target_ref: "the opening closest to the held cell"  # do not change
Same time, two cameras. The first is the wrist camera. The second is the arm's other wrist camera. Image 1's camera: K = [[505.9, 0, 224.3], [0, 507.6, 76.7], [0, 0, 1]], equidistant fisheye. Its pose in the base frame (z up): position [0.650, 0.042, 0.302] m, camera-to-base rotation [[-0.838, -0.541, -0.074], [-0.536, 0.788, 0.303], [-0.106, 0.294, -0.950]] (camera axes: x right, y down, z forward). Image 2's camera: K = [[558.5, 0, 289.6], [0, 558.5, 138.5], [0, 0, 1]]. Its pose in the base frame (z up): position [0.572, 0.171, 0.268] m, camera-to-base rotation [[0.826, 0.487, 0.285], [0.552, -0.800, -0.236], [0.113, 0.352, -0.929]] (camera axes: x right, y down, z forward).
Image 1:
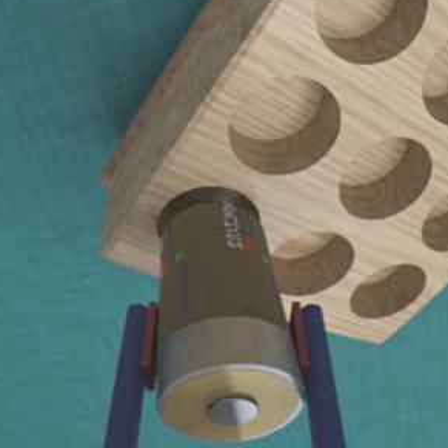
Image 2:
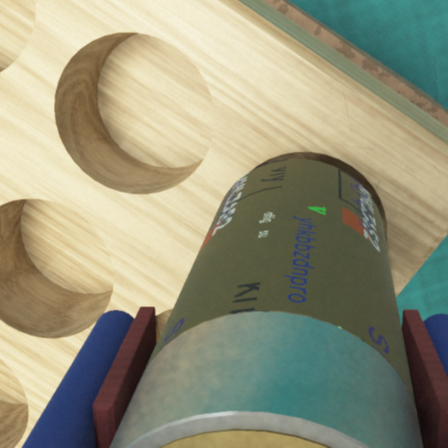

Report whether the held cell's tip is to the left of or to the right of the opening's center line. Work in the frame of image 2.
Left
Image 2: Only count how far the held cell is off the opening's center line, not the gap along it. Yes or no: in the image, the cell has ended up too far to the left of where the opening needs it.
Yes
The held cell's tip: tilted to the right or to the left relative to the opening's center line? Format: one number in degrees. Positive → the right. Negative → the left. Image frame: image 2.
-2.0
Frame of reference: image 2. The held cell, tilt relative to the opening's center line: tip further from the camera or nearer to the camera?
Nearer
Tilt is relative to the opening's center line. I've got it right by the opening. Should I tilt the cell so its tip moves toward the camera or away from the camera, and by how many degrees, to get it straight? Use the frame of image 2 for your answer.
Tip away from the camera, 5.2°
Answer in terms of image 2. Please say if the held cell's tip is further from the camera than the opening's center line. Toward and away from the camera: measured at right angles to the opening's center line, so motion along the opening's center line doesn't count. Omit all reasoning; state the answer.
No
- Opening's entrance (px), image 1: x=209, y=227
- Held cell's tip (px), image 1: x=213, y=245
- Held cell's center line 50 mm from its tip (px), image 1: x=227, y=371
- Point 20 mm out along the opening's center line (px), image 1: x=214, y=272
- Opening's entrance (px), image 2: x=305, y=230
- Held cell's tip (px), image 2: x=298, y=237
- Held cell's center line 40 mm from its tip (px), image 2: x=279, y=388
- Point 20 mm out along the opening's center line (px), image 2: x=297, y=274
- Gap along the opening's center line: 7.1 mm
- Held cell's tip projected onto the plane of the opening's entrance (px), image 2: x=301, y=223
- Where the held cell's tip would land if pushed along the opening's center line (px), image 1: x=211, y=230
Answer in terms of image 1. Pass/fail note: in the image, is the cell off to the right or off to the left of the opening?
Off to the right
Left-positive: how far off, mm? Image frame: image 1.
-0.8 mm
